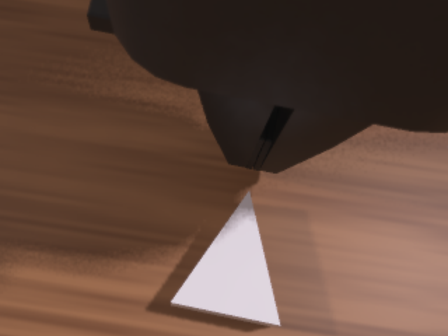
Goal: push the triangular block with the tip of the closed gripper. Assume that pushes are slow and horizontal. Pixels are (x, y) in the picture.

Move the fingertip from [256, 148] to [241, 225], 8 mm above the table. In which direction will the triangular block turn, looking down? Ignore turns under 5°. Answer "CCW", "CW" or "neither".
neither
